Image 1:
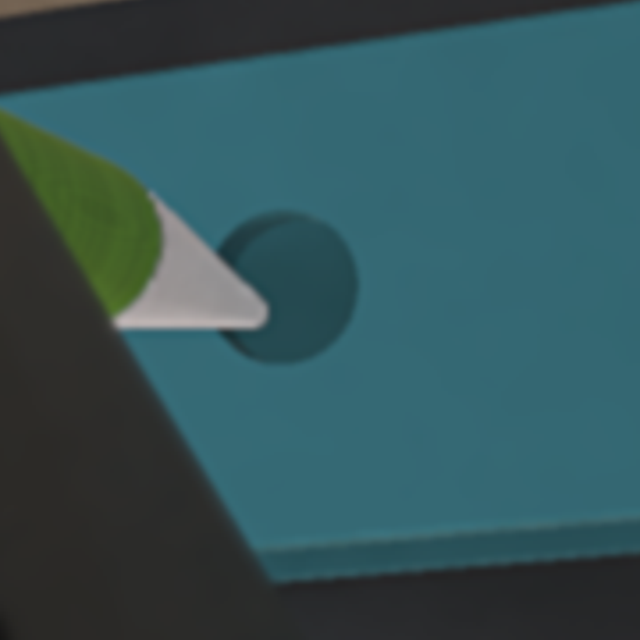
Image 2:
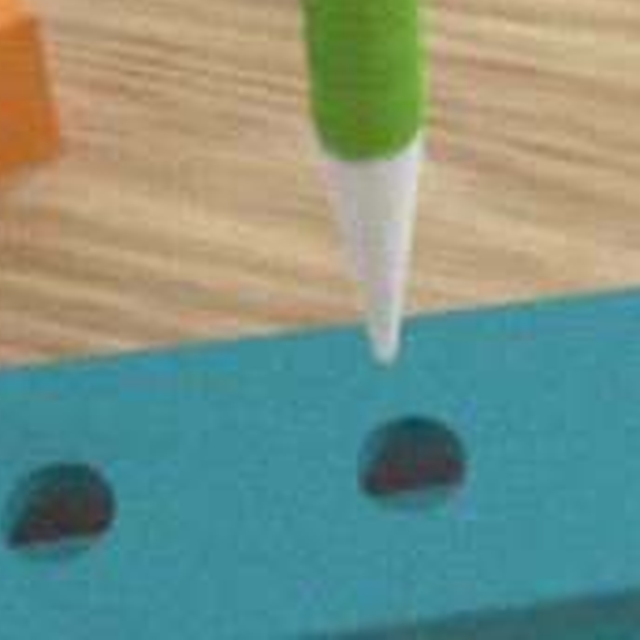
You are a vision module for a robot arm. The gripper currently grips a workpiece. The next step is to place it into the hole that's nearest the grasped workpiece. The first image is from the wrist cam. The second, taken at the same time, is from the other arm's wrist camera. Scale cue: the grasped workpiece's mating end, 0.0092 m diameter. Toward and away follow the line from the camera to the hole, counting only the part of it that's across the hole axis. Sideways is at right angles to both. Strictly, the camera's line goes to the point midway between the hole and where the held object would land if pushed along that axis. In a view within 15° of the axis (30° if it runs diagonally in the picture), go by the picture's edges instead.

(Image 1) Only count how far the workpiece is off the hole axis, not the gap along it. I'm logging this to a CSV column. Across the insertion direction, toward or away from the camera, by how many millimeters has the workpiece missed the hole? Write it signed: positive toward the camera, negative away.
3.1

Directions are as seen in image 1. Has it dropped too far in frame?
Yes

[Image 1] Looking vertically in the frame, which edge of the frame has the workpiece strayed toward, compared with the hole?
The bottom edge
